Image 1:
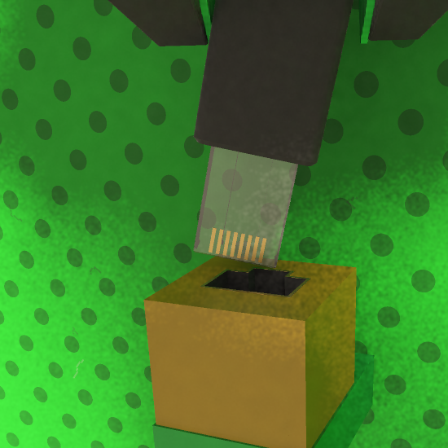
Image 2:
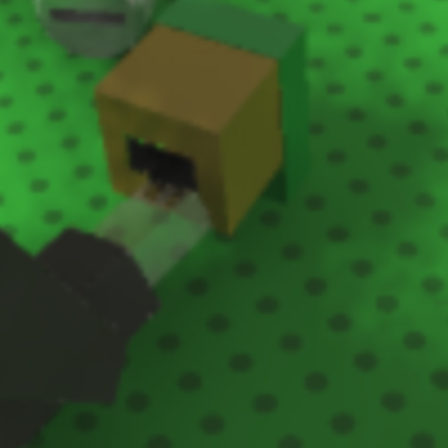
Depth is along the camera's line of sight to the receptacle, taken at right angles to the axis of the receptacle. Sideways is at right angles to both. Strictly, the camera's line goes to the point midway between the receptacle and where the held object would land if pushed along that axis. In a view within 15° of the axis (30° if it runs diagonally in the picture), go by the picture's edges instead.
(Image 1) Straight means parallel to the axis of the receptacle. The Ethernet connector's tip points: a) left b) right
a
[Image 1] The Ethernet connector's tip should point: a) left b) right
b
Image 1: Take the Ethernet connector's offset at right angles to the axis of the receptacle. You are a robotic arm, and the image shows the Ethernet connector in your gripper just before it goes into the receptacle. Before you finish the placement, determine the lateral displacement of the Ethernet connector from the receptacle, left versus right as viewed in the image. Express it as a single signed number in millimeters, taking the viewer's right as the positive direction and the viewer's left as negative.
-3 mm
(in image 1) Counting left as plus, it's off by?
3 mm
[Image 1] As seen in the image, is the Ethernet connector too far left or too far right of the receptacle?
Too far left
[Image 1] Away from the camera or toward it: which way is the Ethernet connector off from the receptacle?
away
